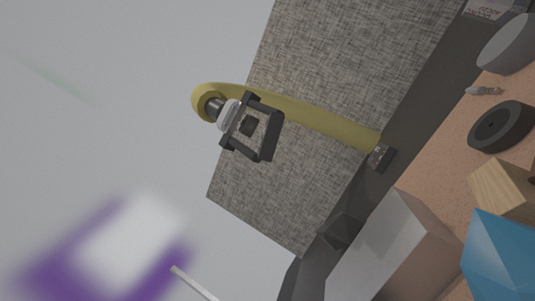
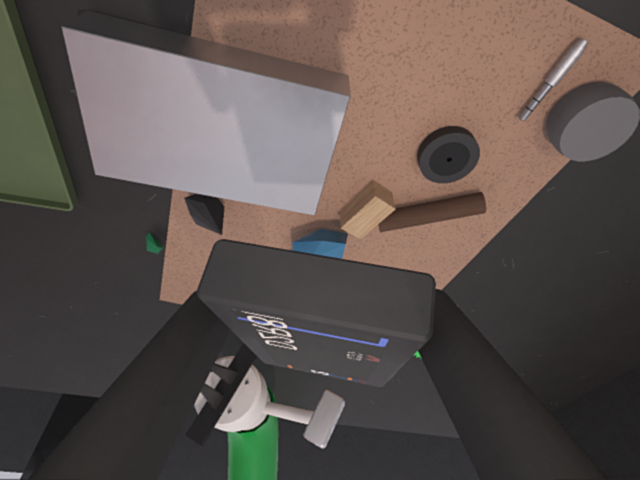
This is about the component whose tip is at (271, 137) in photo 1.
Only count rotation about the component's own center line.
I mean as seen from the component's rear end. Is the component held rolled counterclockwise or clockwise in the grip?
clockwise
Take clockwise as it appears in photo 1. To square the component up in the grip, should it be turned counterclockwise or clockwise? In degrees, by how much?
clockwise, 11 degrees
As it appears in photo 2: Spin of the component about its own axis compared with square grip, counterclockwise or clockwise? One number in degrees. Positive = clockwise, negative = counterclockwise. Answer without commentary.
11
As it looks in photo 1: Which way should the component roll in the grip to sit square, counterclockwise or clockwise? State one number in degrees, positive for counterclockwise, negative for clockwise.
-11
